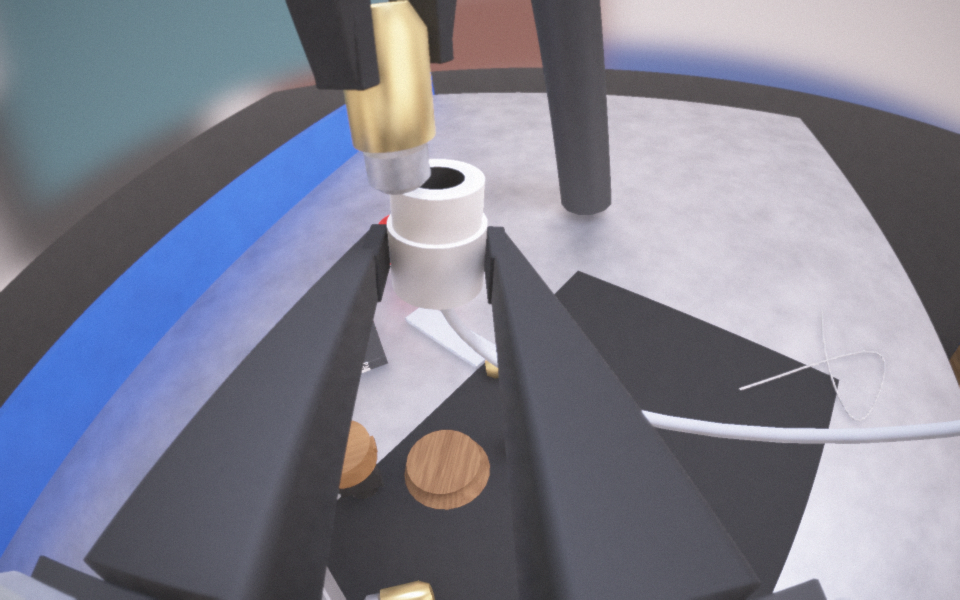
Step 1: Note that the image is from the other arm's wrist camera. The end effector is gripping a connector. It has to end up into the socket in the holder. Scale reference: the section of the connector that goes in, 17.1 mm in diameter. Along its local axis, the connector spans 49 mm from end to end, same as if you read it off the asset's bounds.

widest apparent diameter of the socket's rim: 58 px
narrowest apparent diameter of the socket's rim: 24 px
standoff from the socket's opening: 0.004 m
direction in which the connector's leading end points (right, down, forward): [0.04, 0.76, 0.64]
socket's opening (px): [436, 177]

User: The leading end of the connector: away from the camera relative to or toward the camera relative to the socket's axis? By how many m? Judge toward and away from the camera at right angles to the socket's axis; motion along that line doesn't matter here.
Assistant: toward, 0.012 m

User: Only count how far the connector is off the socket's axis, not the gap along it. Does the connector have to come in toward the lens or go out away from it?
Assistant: out
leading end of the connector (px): [400, 184]
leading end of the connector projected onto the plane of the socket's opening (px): [401, 196]
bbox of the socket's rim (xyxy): [407, 166, 465, 190]
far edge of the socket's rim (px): [435, 166]

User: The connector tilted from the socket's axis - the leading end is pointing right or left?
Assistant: right
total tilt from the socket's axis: 5°
